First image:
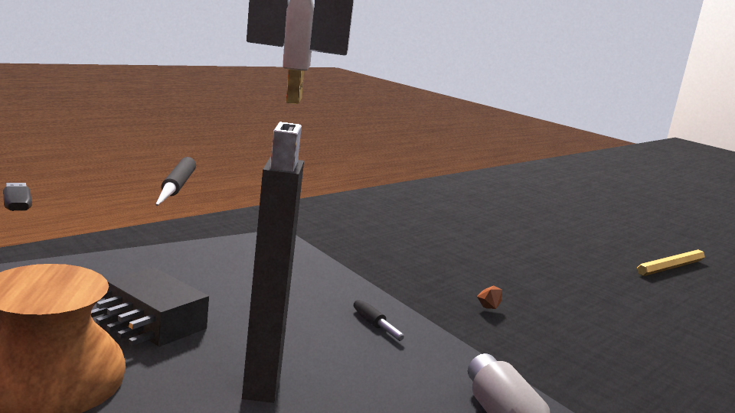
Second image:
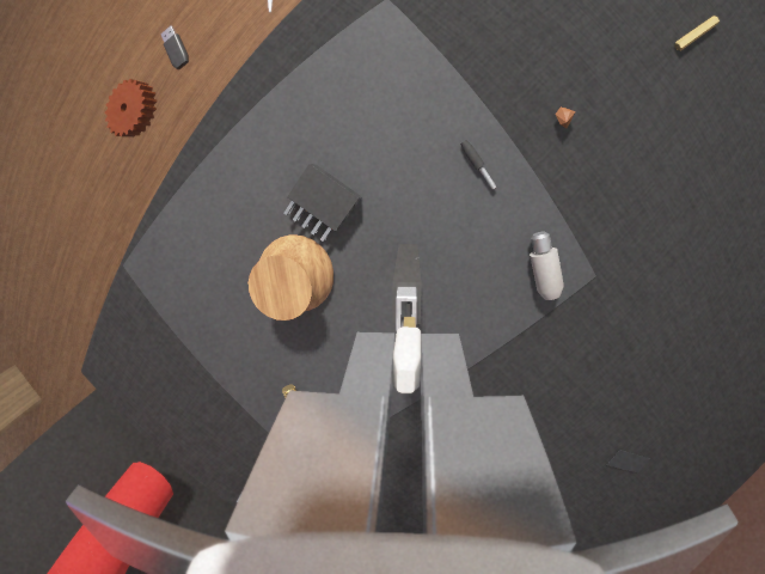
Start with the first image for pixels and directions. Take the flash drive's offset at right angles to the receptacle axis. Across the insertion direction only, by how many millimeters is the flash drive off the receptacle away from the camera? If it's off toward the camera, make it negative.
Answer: -2.6 mm
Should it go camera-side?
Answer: No.
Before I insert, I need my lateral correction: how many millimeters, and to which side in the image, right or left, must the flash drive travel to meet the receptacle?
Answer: 1.2 mm, left
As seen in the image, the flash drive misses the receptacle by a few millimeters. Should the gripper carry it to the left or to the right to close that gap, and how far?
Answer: To the left, 1.2 mm
